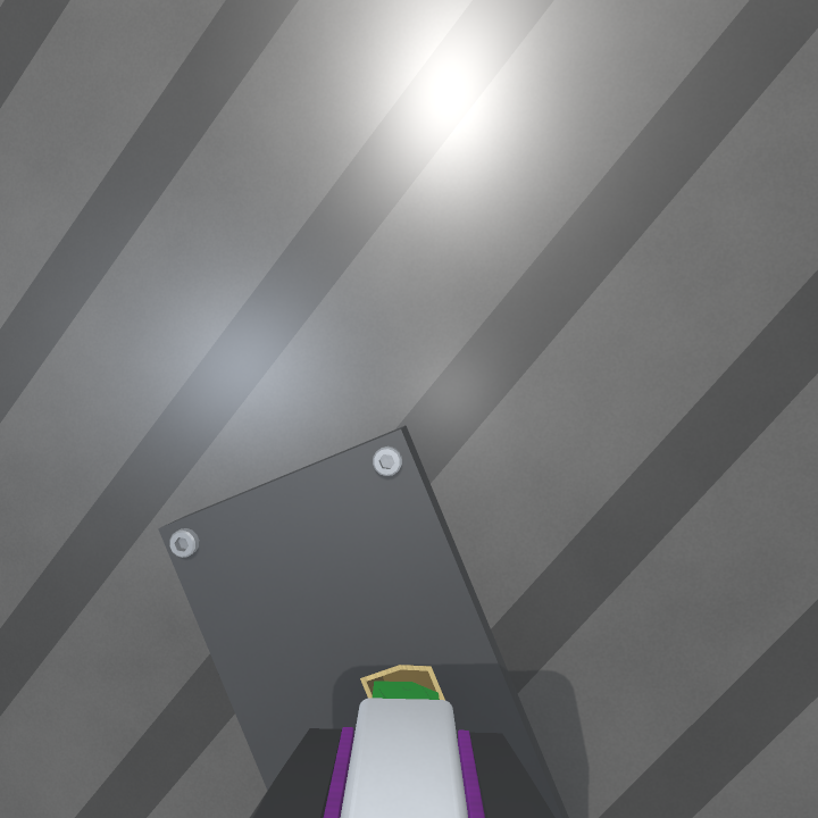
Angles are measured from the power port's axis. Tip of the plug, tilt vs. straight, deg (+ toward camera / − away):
-3°

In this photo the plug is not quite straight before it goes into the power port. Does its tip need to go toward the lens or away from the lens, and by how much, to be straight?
Toward the lens, 3°

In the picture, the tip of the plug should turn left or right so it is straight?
right

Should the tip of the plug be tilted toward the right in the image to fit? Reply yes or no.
yes

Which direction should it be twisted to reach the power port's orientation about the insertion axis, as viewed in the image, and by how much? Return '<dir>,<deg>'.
counterclockwise,23

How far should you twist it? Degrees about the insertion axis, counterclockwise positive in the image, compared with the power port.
+23

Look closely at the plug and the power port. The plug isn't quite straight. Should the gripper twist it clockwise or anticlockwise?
anticlockwise
